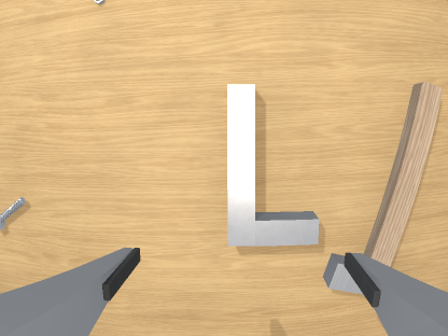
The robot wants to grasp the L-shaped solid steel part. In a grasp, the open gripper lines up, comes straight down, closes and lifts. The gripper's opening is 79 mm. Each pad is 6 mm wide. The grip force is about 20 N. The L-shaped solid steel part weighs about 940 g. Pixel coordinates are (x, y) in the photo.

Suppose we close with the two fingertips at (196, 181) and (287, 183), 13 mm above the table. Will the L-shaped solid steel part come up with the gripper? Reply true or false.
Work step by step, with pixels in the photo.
Way in: clear.
The fingers overlap it by 15 mm from their tips.
Width at the pads: 22 mm
Once gripped, the pads press on it head-on.
Weight: about 940 g
Center of mass: (254, 184), 11 mm horizontally from the middle of where it's gripped
The pads can hold that.
Answer: true
